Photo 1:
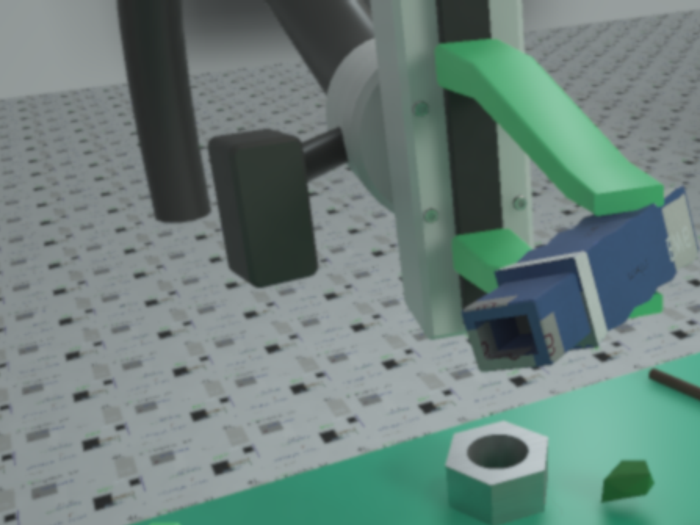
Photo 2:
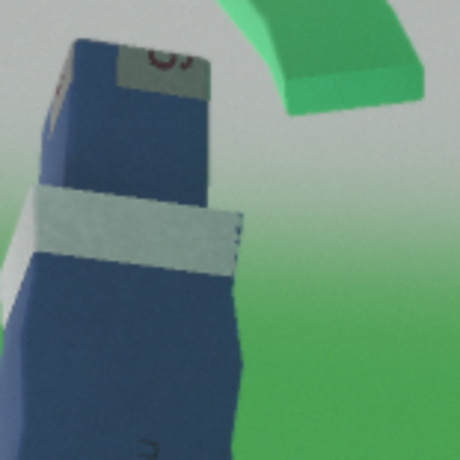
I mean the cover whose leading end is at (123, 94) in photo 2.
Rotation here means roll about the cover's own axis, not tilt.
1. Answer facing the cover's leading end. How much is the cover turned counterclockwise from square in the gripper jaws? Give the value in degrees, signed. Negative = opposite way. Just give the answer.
15

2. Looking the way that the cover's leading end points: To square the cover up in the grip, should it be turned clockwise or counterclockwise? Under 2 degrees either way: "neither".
counterclockwise

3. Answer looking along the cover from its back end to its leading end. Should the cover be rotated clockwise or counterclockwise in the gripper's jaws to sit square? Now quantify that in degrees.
counterclockwise, 15 degrees
